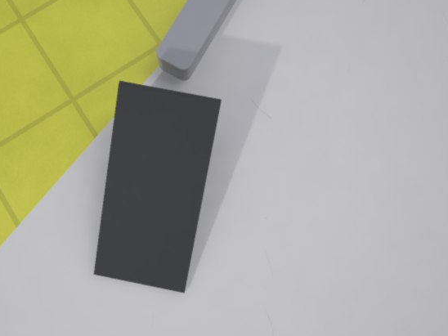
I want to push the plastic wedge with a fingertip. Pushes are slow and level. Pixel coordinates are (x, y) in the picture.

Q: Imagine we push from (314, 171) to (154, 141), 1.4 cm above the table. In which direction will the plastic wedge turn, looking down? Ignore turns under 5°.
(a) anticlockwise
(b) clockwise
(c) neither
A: a
